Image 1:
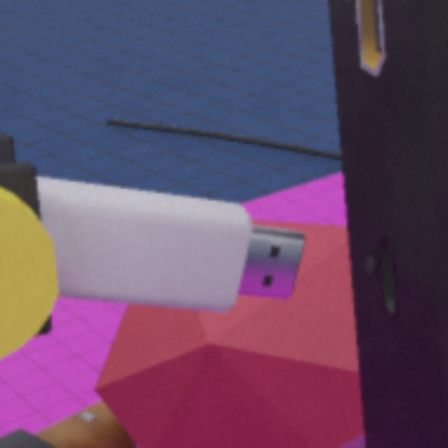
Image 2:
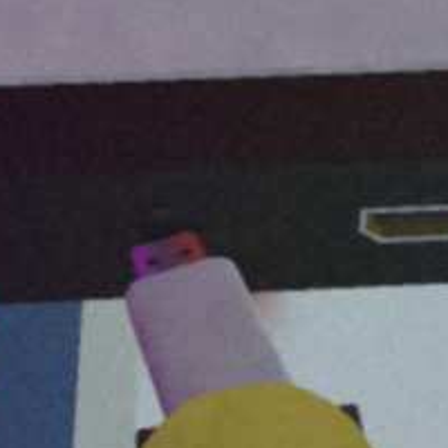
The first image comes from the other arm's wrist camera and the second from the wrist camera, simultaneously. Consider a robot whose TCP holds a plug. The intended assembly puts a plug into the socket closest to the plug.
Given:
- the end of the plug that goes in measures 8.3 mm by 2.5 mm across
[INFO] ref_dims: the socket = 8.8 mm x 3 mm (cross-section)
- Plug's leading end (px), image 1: [296, 265]
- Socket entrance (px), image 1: [388, 278]
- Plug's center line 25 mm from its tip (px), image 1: [68, 239]
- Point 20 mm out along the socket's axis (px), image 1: [218, 324]
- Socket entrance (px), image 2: [165, 234]
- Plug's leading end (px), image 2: [163, 246]
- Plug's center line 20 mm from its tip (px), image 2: [219, 377]
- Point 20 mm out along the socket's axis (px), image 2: [156, 371]
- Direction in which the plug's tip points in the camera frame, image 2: [-0.38, -0.62, 0.68]
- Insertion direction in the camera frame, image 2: [-0.06, -0.75, 0.66]
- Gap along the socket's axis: 8 mm
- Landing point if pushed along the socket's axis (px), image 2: [166, 194]
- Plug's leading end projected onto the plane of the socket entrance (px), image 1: [361, 248]

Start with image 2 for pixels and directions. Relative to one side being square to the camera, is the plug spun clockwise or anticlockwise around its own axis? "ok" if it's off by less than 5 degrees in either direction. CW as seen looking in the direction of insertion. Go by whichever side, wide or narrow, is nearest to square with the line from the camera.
Clockwise

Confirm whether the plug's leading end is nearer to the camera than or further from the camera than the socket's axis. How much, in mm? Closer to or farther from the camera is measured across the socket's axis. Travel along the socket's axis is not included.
Nearer, 7 mm

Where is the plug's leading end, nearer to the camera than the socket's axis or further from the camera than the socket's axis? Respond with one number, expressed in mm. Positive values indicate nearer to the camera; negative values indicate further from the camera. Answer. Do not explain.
7

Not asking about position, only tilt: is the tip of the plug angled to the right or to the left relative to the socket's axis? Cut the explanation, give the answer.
Left

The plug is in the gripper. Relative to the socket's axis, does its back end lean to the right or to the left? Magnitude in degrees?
Right, 18 degrees

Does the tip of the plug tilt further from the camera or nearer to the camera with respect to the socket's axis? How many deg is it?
Further, 9 degrees

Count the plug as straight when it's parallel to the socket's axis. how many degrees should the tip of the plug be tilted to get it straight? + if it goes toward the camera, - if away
+9°
